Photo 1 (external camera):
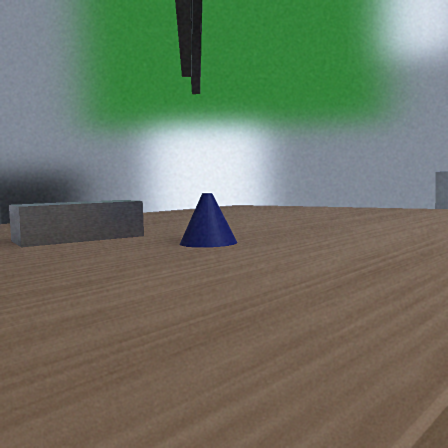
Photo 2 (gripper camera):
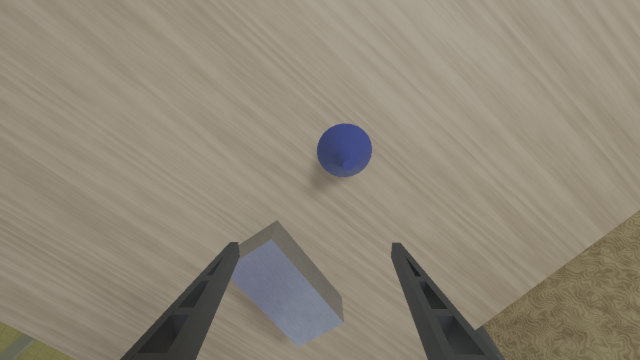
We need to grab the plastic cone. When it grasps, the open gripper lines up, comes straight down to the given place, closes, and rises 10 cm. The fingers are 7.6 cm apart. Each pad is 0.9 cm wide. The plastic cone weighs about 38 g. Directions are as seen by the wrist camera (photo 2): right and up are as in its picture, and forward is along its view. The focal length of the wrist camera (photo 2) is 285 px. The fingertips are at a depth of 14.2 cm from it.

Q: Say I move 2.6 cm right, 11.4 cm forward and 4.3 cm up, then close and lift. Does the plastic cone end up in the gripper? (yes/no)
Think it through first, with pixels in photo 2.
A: Open fingertips: (304, 171) and (389, 171)
Their height above the table: 2.7 cm
Way in: clear.
The fingers overlap it by 1.4 cm from their tips.
They meet a corner or a slope.
That's too steep for friction to hold.
Answer: no

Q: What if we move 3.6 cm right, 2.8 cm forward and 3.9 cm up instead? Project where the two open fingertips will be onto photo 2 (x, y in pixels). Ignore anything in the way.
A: (312, 173) and (439, 173)

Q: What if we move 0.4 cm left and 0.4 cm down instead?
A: (230, 256) and (383, 257)

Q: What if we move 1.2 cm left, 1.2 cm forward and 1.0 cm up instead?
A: (222, 224) and (363, 225)

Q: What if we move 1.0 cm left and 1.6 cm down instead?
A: (218, 280) and (370, 281)
